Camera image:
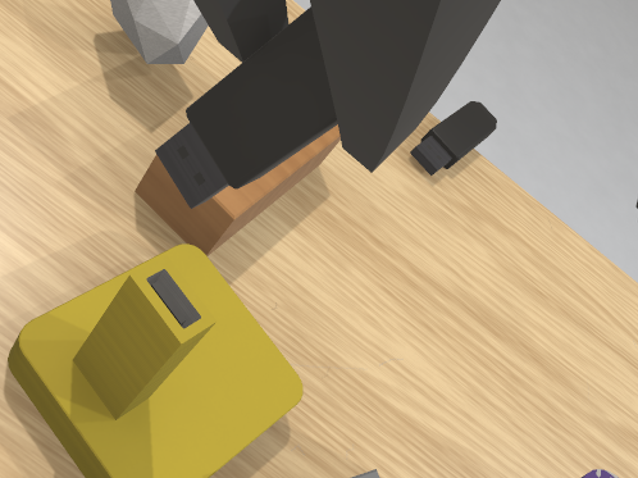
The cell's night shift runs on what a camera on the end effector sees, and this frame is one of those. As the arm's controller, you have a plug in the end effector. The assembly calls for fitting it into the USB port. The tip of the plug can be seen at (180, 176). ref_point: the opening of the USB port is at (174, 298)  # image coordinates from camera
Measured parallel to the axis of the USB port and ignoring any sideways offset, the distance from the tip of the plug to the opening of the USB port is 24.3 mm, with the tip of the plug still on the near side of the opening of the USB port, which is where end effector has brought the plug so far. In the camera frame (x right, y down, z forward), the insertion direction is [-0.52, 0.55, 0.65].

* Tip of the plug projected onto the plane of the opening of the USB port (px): (135, 245)

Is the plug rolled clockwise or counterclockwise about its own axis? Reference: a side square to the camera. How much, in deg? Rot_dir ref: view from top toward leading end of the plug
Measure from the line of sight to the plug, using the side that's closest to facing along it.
10 deg clockwise

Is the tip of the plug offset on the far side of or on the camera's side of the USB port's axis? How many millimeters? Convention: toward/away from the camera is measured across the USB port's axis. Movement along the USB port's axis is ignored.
5.3 mm to the far side

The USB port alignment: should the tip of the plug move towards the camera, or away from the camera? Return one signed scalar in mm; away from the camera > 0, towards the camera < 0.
-5.3

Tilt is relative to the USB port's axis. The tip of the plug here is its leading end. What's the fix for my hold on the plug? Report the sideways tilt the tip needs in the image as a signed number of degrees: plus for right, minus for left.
14°

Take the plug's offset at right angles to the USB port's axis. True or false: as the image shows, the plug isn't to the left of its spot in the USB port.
False
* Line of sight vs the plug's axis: 47 deg
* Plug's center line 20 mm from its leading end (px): (252, 122)

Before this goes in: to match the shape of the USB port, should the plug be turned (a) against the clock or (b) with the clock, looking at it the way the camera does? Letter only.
b
